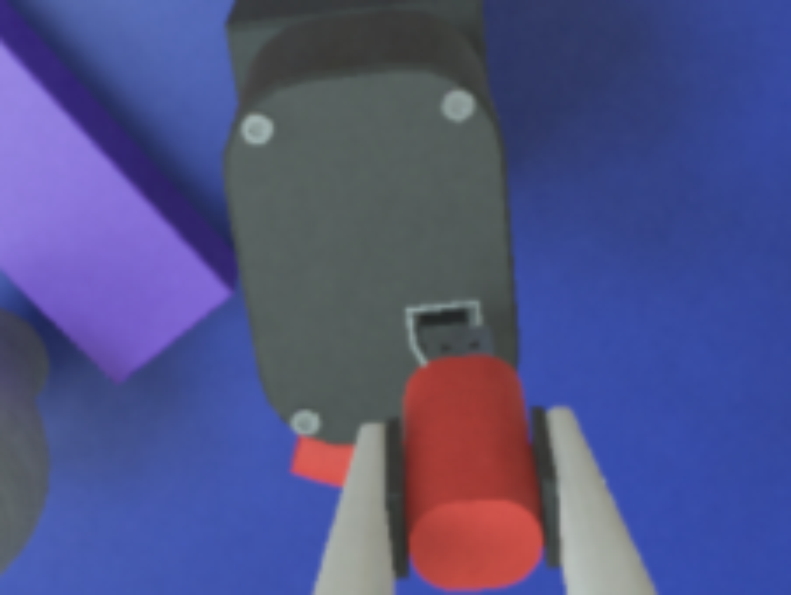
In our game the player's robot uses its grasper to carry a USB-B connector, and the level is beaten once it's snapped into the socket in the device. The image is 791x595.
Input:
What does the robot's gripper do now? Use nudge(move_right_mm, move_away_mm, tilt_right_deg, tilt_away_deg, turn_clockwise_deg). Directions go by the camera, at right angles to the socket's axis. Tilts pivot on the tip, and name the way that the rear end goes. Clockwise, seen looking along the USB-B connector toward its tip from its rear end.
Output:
nudge(-1.5, 0.8, 2, -1, -1)
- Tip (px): (460, 353)
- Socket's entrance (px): (445, 335)
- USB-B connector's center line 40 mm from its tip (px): (473, 522)
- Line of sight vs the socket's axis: 24 degrees
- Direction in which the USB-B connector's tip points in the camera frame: [0.00, -0.52, 0.85]
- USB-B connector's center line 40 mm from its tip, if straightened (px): (484, 515)
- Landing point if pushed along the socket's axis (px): (456, 327)
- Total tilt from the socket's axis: 2 degrees
